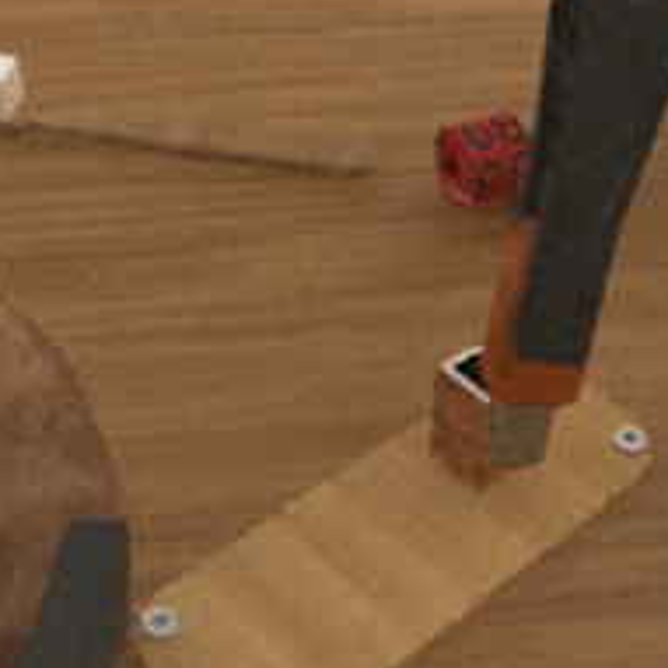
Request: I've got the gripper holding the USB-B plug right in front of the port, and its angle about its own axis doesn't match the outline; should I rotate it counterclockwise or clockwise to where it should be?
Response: Rotate it 38° counterclockwise.

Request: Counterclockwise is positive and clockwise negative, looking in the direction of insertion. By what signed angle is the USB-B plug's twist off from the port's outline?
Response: -38°

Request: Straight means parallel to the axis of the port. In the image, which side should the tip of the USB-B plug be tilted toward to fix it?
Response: Right

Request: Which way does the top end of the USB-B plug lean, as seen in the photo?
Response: Right

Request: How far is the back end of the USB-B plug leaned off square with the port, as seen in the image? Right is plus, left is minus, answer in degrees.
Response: 5°

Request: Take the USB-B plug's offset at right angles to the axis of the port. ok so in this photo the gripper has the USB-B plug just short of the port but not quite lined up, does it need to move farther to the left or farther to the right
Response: farther to the left

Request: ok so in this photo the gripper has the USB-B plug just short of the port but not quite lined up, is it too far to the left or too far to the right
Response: too far to the right

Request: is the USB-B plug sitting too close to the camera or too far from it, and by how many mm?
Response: too close to the camera, 17.4 mm

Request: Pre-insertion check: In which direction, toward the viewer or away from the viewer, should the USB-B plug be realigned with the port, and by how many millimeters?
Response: Away from the viewer, 17.4 mm

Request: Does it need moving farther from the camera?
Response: Yes.

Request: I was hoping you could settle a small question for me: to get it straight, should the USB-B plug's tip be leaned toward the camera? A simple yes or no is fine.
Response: No

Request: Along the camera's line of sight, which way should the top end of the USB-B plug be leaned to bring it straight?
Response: Toward the camera

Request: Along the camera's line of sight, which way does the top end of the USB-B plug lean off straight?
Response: Away from the camera
